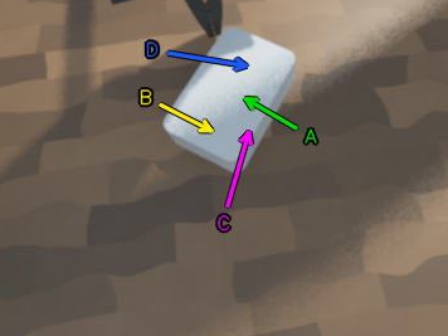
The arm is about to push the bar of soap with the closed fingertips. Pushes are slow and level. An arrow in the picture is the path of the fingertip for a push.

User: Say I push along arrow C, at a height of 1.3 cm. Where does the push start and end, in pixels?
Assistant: From (227, 205) to (248, 132)

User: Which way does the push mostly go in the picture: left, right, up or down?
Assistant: up

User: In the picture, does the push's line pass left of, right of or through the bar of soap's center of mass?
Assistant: Right of it

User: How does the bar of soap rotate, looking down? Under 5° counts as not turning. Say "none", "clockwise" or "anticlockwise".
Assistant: anticlockwise
